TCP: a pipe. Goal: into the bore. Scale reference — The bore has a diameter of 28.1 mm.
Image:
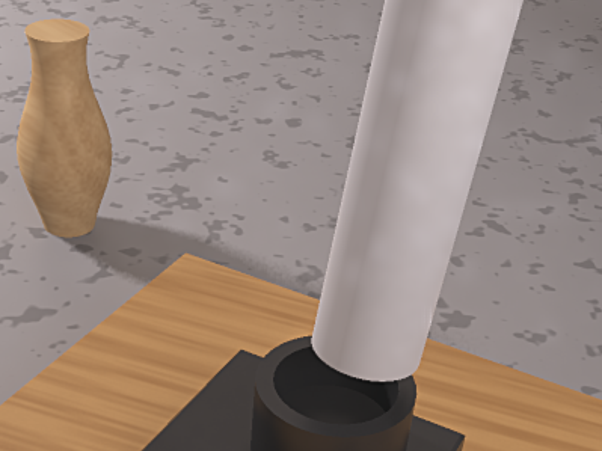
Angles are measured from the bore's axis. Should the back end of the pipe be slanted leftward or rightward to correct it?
It should be slanted leftward.
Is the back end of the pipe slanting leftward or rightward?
It slants rightward.
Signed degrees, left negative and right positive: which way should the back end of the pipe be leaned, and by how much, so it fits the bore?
-5°
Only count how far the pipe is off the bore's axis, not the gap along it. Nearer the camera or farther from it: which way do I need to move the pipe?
Nearer the camera.
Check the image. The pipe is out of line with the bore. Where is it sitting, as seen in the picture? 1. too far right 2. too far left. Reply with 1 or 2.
1
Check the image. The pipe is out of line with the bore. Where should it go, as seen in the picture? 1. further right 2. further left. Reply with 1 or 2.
2
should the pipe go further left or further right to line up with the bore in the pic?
further left
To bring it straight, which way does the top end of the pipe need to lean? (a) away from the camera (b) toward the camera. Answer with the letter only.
b
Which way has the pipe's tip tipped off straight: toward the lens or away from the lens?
Toward the lens, by 6°.
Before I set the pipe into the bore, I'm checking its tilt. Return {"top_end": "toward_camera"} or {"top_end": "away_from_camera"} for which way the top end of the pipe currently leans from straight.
{"top_end": "away_from_camera"}
